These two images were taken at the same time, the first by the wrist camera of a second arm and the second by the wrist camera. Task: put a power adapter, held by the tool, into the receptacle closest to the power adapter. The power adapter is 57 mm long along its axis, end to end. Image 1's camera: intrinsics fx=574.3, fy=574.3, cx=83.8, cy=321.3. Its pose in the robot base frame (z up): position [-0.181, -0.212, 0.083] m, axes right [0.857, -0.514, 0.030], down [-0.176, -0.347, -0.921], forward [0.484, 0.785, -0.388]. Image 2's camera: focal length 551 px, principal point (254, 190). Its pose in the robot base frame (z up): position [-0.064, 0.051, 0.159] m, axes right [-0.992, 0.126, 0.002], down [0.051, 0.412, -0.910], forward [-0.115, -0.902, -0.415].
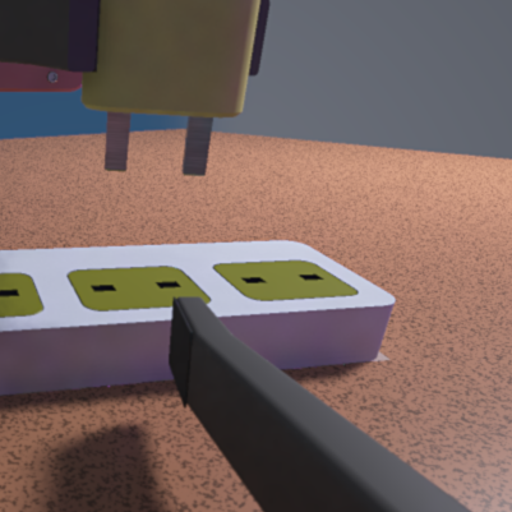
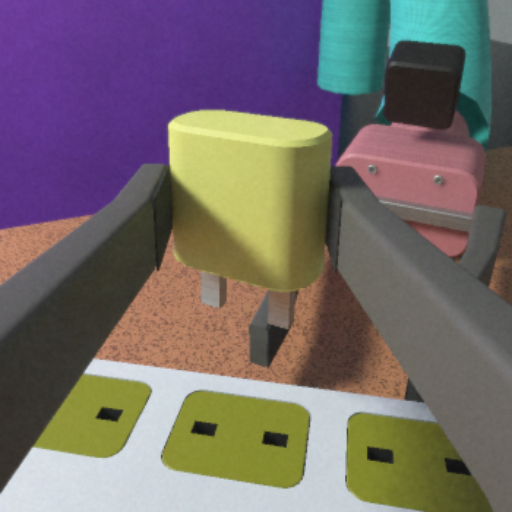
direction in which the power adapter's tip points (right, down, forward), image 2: [-0.01, 0.94, 0.35]
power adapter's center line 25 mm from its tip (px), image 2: (247, 235)
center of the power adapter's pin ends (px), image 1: (154, 172)
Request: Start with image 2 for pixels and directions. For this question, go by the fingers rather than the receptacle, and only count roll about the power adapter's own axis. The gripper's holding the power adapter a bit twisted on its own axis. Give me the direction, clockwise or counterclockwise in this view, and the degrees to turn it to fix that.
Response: Counterclockwise, 27°
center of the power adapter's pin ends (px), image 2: (246, 313)
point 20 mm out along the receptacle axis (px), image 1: (141, 226)
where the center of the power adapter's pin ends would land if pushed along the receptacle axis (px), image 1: (141, 295)
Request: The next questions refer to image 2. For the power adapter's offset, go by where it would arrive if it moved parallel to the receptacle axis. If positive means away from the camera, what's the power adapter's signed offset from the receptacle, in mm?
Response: +6.8 mm
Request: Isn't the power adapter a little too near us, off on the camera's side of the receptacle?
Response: No
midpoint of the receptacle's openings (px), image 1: (136, 286)
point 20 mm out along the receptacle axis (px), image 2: (239, 380)
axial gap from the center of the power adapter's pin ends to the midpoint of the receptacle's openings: 38.1 mm
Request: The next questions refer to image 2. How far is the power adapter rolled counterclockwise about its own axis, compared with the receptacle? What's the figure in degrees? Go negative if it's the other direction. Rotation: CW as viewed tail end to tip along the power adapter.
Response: -17
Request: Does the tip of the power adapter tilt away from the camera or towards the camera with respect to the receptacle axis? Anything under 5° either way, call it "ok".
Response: ok
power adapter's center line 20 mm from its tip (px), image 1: (161, 96)
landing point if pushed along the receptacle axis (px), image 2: (245, 417)
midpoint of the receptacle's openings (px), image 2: (239, 433)
